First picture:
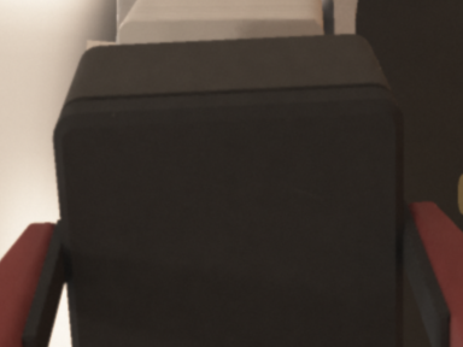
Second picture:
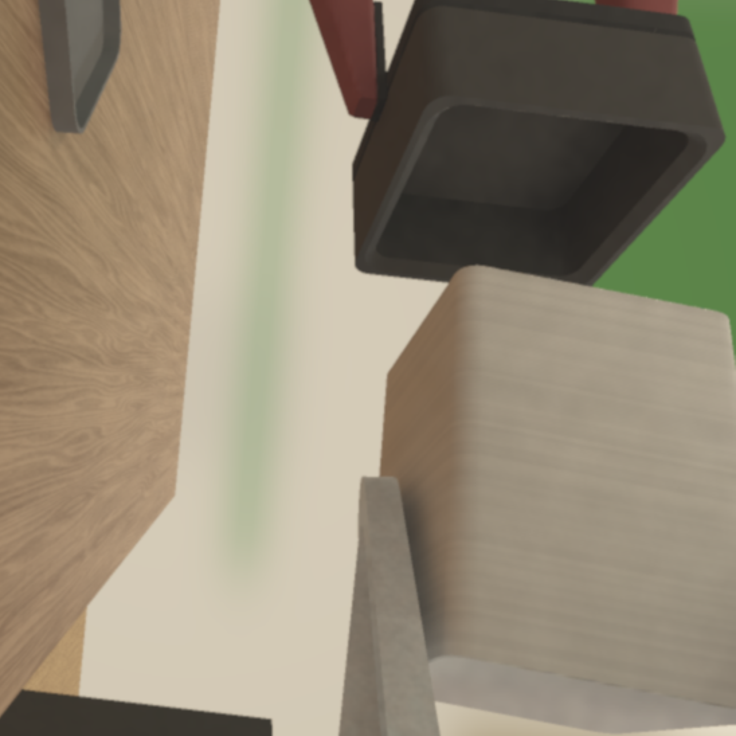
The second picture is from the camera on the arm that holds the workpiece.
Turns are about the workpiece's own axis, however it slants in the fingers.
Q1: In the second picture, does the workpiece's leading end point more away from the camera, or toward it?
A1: Away
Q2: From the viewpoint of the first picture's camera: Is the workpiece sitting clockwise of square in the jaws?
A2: No
